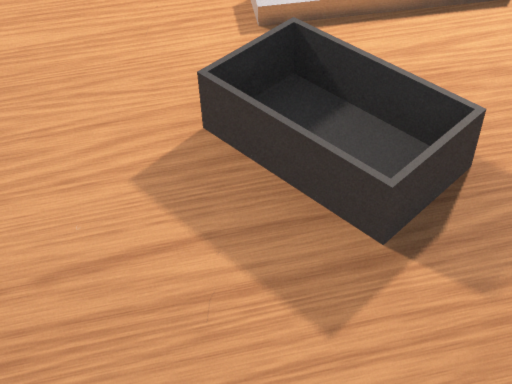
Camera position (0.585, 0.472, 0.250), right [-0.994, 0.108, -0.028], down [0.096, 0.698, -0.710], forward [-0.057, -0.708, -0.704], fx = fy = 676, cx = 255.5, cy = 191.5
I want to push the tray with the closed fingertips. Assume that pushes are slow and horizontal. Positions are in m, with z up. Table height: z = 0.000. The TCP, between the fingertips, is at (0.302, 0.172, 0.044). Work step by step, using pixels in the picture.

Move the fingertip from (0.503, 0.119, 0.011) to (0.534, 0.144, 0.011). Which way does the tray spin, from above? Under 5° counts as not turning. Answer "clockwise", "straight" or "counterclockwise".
Center of mass: (333, 126)
Path: (335, 56) to (292, 83)
Looking along the push, its line passes 0.046 m right of the center of mass.
Pushing on the right turns it counterclockwise.
Answer: counterclockwise
